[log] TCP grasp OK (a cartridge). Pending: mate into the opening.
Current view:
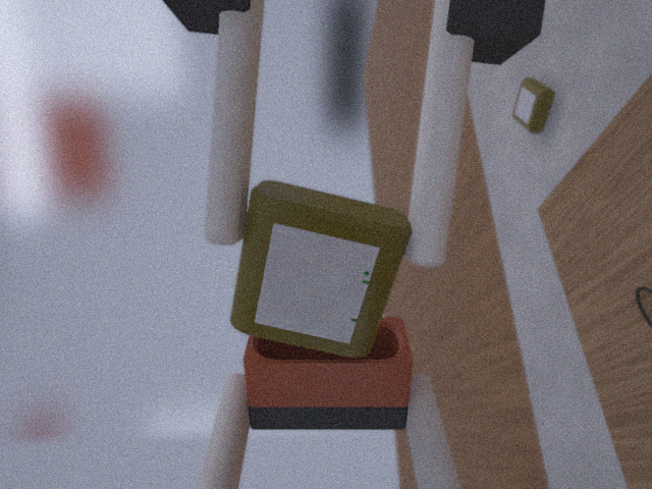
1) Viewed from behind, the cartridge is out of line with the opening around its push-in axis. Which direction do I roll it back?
Counterclockwise

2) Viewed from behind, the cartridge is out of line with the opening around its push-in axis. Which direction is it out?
Clockwise

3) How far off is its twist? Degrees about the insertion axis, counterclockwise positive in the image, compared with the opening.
-3

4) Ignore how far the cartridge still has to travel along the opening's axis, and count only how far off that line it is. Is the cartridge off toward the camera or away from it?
toward

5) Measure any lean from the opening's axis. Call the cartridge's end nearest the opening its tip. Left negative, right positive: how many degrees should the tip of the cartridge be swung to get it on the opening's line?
13°

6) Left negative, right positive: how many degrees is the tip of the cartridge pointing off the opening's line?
-13°

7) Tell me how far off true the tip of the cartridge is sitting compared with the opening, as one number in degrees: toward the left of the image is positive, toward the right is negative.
13°

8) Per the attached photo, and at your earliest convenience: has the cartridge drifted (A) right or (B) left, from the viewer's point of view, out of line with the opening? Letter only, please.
B

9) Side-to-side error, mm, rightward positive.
-6.9 mm

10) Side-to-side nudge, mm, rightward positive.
6.9 mm
